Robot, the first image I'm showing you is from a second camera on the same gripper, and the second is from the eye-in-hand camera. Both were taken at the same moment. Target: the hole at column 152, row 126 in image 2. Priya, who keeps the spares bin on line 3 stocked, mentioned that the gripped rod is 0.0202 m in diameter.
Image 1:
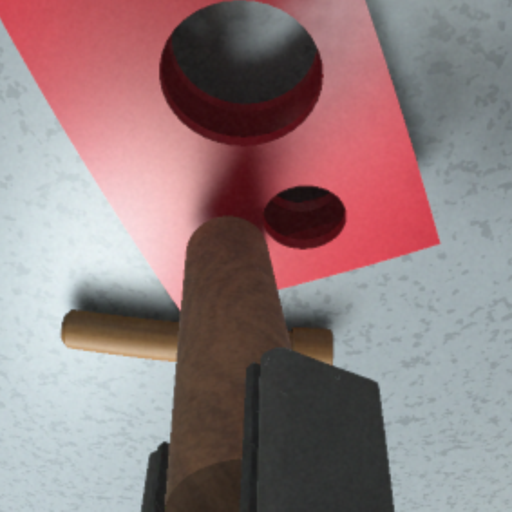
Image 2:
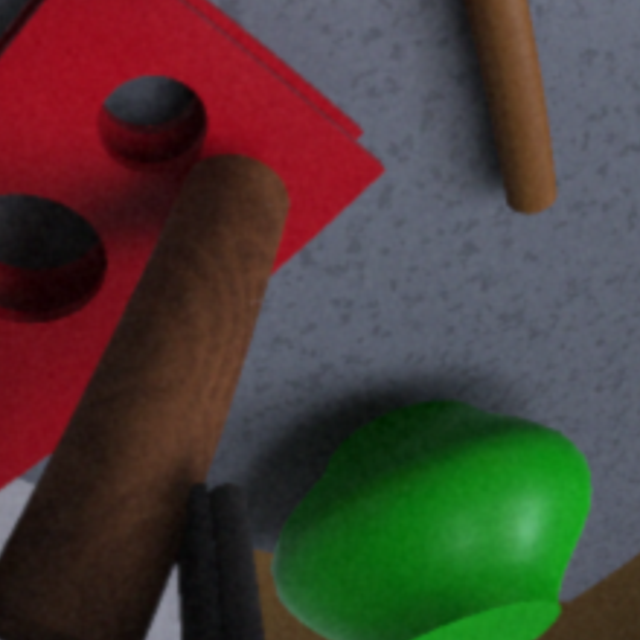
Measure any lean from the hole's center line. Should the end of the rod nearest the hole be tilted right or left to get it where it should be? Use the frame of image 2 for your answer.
left
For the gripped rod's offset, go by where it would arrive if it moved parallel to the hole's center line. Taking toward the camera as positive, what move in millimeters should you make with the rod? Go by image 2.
15.6 mm
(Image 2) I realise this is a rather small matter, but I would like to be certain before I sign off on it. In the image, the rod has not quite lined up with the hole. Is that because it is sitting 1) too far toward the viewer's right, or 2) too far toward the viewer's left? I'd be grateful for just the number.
1
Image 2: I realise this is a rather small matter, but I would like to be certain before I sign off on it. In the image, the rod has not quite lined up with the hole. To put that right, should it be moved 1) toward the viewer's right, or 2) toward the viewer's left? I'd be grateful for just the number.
2
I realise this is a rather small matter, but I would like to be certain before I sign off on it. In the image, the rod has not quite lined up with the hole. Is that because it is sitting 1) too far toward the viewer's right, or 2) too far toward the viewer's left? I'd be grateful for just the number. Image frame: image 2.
1
